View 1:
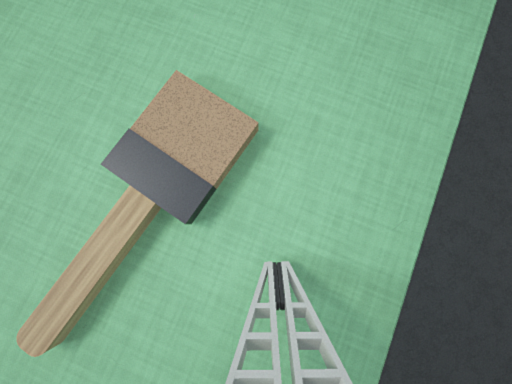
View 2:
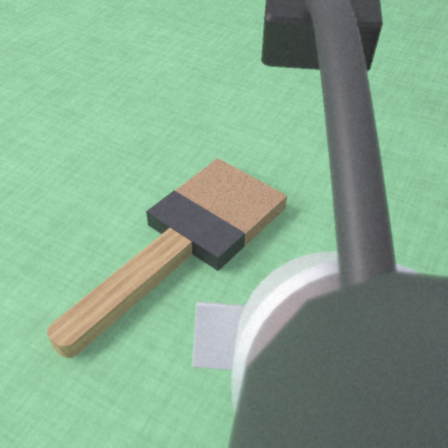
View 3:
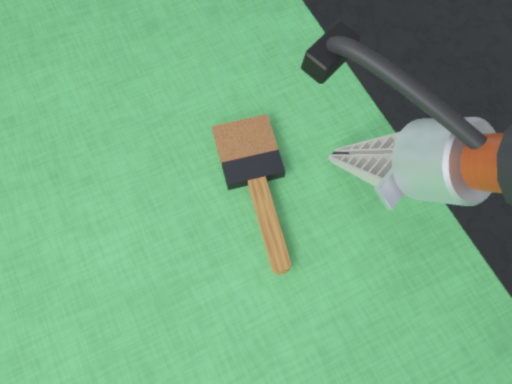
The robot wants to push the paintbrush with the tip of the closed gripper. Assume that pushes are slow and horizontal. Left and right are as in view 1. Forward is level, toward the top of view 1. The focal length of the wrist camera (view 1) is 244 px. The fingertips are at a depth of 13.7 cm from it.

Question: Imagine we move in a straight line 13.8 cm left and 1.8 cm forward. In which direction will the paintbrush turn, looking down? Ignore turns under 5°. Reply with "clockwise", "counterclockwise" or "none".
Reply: clockwise
